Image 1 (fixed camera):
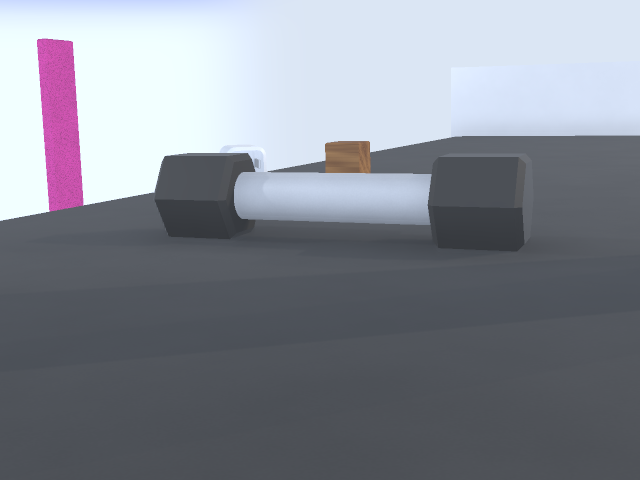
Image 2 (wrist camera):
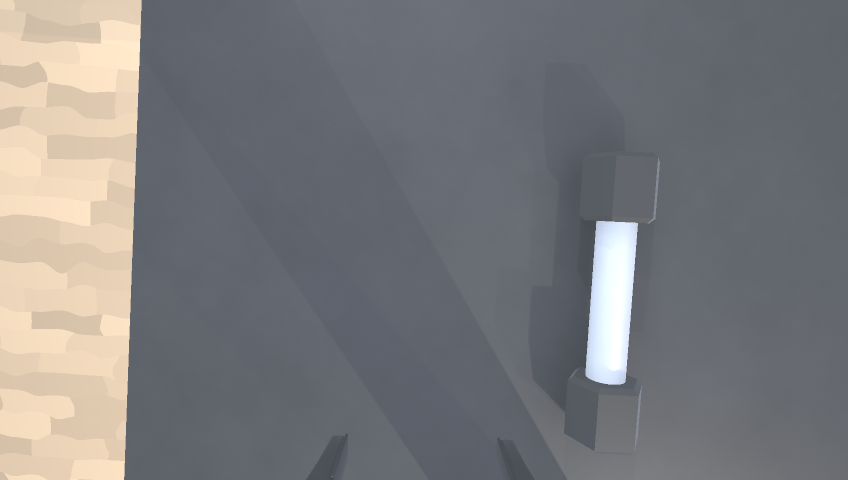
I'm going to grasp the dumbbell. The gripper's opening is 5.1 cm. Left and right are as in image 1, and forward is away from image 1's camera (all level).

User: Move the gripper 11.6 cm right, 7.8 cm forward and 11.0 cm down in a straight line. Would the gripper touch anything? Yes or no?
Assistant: No
